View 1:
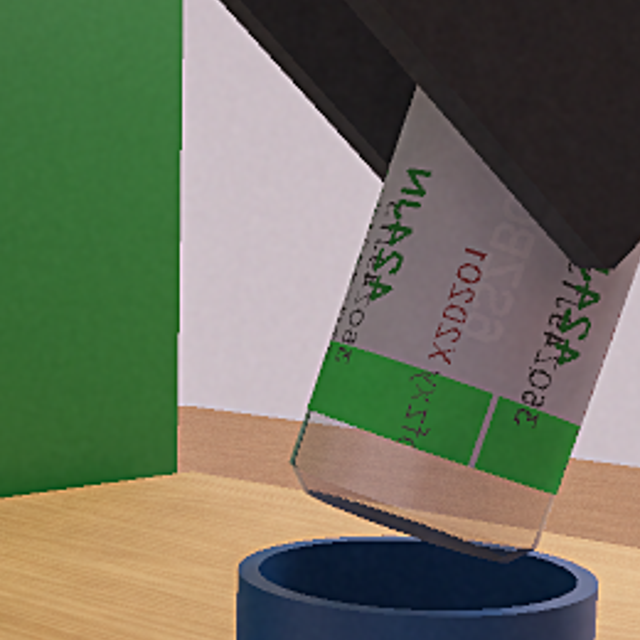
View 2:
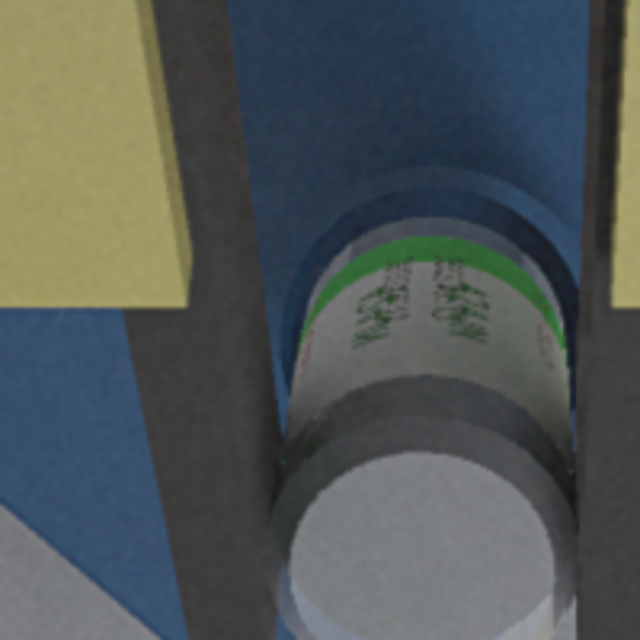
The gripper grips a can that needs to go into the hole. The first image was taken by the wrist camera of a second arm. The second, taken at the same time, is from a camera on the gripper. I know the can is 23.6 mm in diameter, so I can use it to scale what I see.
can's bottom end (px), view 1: (405, 525)
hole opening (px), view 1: (417, 571)
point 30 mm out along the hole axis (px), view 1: (432, 236)
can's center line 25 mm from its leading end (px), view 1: (497, 261)
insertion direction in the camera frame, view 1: [-0.04, 0.98, 0.18]
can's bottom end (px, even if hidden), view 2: (434, 334)
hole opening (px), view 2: (434, 345)
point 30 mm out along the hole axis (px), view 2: (422, 371)
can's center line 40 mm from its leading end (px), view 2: (424, 530)
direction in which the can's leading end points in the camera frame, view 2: [-0.01, -0.52, 0.85]
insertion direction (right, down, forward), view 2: [0.00, -0.23, 0.97]
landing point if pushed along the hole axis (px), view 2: (436, 331)
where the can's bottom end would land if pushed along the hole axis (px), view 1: (403, 571)

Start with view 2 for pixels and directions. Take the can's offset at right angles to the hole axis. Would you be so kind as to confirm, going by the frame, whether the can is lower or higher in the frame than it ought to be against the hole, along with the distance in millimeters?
Higher, 1 mm

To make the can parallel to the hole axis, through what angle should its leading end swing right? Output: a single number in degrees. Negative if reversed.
1

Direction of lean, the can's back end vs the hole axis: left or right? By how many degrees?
right, 1°

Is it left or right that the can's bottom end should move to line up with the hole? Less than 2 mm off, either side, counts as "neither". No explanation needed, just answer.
neither

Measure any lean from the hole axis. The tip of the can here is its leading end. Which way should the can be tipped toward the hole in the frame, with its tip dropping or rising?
dropping

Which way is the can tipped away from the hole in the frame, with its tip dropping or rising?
rising

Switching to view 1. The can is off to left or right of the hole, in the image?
Left

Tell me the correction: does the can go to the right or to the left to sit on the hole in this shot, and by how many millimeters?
To the right, 1 millimeter
